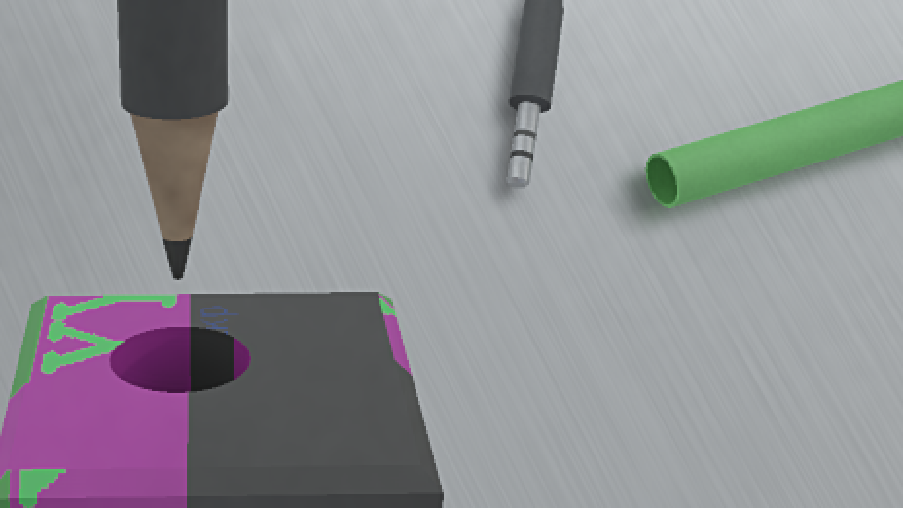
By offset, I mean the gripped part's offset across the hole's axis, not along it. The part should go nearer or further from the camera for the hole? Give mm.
Further, 6 mm.

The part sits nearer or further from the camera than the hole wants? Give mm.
Nearer, 6 mm.
